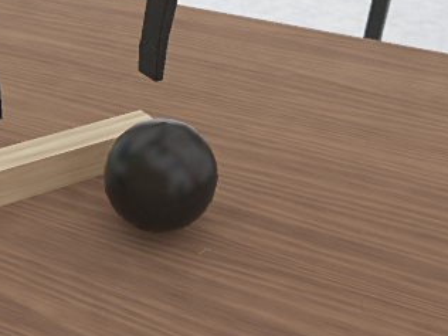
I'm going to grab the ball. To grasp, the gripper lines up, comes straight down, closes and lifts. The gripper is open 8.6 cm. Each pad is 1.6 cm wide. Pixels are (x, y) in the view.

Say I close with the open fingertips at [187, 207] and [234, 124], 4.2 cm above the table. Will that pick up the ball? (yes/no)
no
